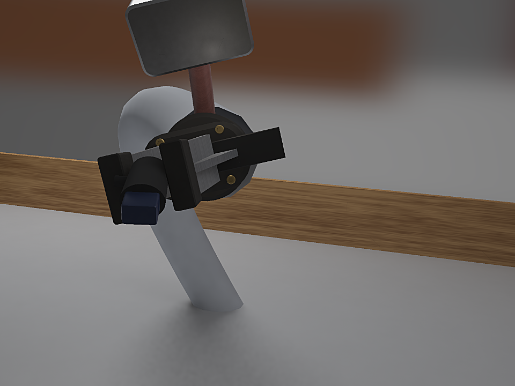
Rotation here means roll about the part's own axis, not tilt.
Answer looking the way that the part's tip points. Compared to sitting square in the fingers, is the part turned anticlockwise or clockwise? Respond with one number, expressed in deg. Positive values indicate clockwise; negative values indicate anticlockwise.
-17

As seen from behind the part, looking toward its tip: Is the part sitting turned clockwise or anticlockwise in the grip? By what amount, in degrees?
Anticlockwise, 17°
